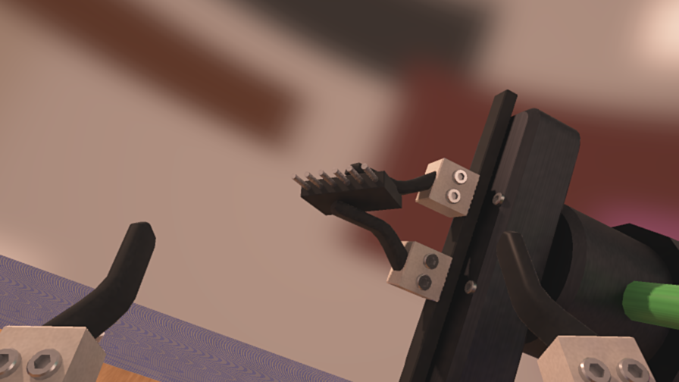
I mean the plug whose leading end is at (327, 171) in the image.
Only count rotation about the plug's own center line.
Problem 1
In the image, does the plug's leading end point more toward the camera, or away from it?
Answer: Toward
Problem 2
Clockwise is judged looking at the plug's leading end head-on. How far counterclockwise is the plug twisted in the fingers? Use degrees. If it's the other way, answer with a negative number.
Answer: 21
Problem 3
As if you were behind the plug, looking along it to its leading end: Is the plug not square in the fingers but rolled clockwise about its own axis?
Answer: Yes
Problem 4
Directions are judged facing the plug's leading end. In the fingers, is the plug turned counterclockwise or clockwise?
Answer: Counterclockwise
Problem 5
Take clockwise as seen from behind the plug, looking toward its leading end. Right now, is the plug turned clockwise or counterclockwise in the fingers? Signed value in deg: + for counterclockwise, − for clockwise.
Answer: -21
